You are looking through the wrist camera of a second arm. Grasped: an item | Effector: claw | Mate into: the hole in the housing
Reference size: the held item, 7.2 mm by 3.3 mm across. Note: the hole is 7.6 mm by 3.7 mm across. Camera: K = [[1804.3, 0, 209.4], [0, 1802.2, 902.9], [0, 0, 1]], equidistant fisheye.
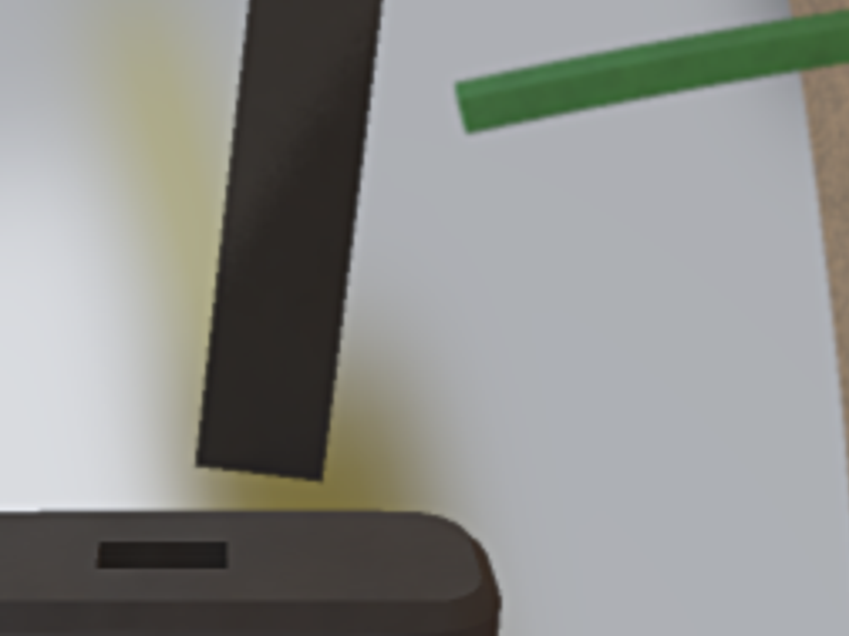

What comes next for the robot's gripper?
Tilt the item's rear end 6° left and 14° to the near side, pivoting on its tip. Roll it 4° counterclockwise, as seen from its rear end. Shift the item 5.6 mm left and 1.6 mm to the far side. Then push it straight in.
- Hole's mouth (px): (162, 555)
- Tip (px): (259, 470)
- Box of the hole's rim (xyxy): [95, 542, 227, 568]
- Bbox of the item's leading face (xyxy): [194, 459, 322, 482]
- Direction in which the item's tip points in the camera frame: [-0.11, 0.92, 0.37]
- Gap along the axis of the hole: 6.0 mm
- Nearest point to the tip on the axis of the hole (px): (160, 460)
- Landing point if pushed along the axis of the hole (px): (258, 566)
